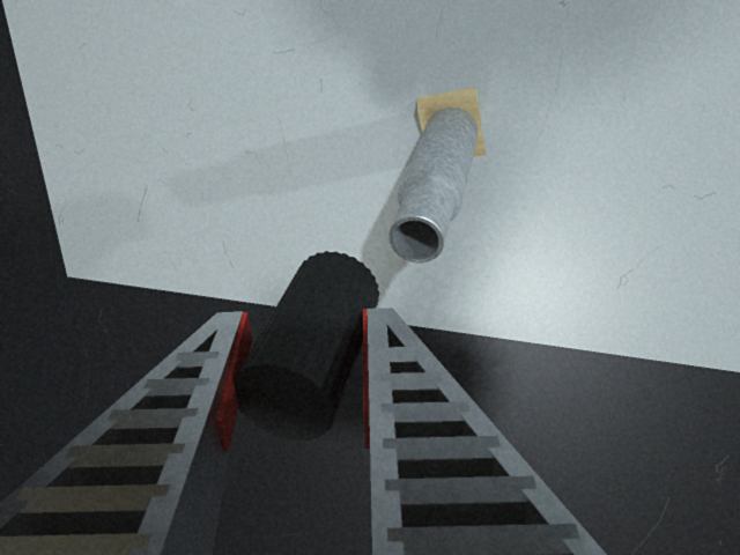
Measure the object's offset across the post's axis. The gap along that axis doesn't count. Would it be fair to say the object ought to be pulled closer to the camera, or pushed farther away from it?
pulled

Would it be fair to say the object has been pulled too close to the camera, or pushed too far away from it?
pushed

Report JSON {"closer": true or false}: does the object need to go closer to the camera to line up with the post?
{"closer": true}

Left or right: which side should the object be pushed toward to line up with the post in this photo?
right
